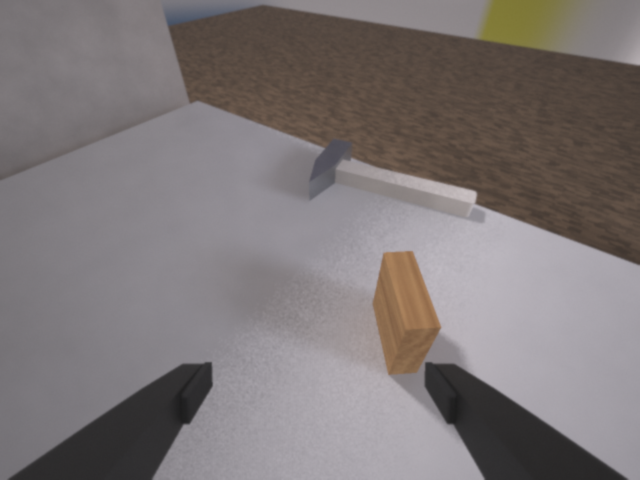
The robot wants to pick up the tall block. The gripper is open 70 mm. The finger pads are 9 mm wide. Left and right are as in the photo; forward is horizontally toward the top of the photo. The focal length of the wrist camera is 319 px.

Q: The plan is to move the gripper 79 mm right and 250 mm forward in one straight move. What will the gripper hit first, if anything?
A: Nothing

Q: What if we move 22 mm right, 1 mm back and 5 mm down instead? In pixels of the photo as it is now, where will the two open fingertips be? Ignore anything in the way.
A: (281, 383) and (486, 383)

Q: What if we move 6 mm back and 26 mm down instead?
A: (225, 416) and (411, 416)

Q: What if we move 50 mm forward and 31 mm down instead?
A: (250, 299) and (387, 299)
